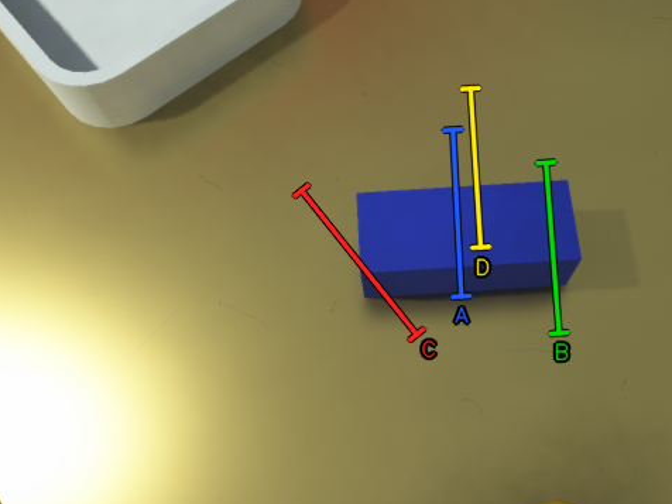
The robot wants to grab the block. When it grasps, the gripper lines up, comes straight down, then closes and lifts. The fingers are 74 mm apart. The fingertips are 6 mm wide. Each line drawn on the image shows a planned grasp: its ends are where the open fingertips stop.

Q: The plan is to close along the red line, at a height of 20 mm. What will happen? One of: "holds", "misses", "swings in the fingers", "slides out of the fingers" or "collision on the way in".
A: slides out of the fingers
